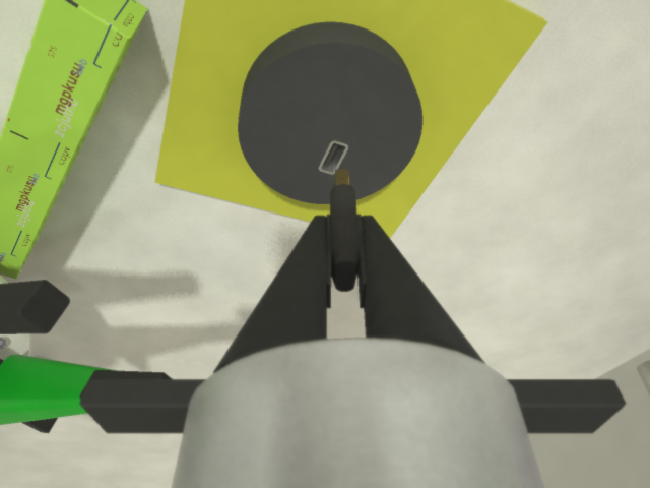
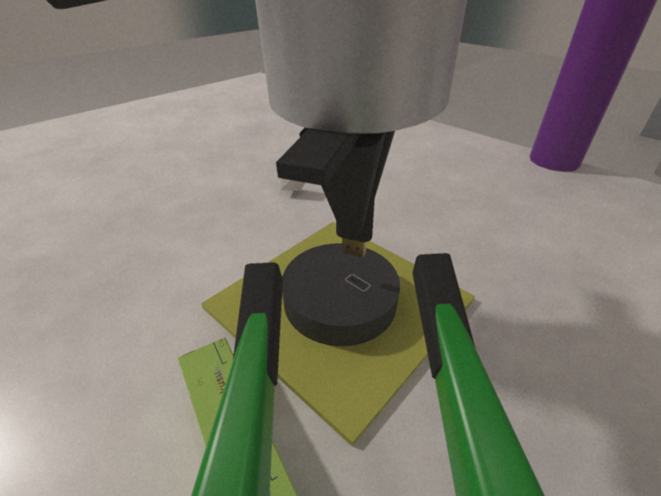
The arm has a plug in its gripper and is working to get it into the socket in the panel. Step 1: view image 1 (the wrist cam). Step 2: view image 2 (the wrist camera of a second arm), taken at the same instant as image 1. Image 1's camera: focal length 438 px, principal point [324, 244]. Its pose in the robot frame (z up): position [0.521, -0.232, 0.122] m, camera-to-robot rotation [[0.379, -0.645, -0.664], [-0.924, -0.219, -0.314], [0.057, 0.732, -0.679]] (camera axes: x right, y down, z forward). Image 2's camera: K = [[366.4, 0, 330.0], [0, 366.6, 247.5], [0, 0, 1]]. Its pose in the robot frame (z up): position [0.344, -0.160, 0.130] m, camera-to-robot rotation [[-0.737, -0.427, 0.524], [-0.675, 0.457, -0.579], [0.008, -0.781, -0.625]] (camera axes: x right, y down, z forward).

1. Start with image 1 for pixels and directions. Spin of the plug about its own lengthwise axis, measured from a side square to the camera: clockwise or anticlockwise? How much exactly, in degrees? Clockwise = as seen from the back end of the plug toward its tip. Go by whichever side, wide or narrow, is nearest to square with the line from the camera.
3° clockwise
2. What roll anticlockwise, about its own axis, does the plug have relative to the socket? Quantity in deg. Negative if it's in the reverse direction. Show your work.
Across its tip, its midline runs from [334, 182] to [347, 182]
Matched to the socket, that would run from [335, 180] to [347, 184]
So it's rolled about 22° anticlockwise
Answer: 22
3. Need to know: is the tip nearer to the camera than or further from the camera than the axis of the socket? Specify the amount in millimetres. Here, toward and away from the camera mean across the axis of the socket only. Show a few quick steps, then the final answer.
Image 1: tip at [341, 182], socket at [333, 158]
Image 2: tip at [353, 252], socket at [357, 282]
Let g be the gap along the axis, d the offset away from image 1's camera, and s the offset to the right in image 1
s ≈ 1.8 mm
In image 1 it looks 8.6 mm out along the axis: 0.59 g + 0.81 d - 0.01 s = 8.6
In image 2 it looks 15.5 mm out along the axis: 0.72 g - 0.09 d + 0.69 s = 15.5
Solving: g = 19.4 mm, d = -3.5 mm
Answer: 3.5 mm nearer
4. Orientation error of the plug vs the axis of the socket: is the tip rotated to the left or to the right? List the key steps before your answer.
Tip at [341, 182]
30 mm back along its center line: [344, 246]
If it were straight, that would be at [349, 247]
The difference has a component of 5.5 px to the left
At about 3.37 px/mm, that's 5.5 / 3.37 = 1.6 mm
Its back end leans asin(1.6 / 30) = 3° that way, so its tip points to the right
Answer: right
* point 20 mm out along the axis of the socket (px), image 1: [337, 192]
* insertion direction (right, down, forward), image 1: [-0.06, -0.73, 0.68]
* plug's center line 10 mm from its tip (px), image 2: [354, 238]
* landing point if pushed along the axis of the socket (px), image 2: [352, 279]
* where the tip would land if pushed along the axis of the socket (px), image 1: [337, 149]
